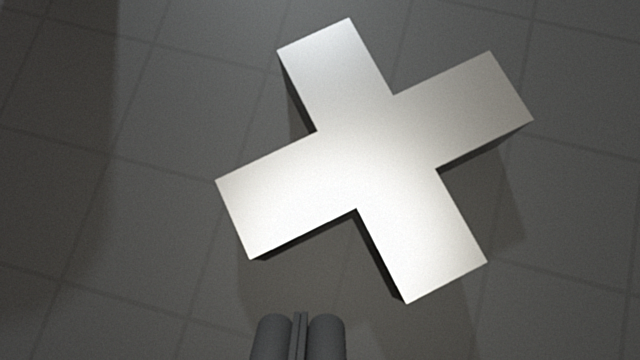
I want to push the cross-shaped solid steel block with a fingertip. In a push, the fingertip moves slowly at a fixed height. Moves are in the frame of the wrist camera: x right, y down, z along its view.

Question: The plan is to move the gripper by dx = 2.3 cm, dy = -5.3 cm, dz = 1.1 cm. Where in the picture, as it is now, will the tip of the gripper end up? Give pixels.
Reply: [362, 186]

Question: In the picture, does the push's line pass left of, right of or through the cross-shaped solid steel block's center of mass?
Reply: Through it

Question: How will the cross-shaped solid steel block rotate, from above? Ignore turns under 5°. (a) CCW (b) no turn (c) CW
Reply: b

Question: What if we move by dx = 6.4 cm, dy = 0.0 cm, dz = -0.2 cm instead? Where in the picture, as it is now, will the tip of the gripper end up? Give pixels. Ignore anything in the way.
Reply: [487, 340]
